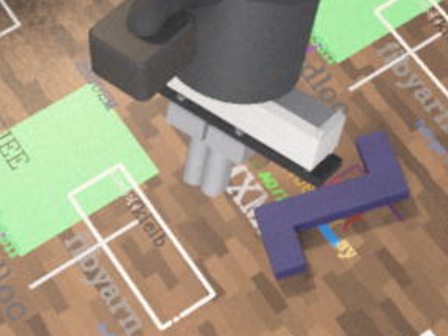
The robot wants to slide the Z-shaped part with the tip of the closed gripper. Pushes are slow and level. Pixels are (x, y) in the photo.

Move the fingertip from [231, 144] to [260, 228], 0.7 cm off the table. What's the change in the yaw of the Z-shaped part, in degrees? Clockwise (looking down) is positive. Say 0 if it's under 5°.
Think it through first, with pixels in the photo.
In the photo, it goes mostly down.
The center of mass is at [331, 203].
The push's line passes left of the center of mass.
Pushing down, left of the center of mass, turns it counterclockwise.
Answer: -19
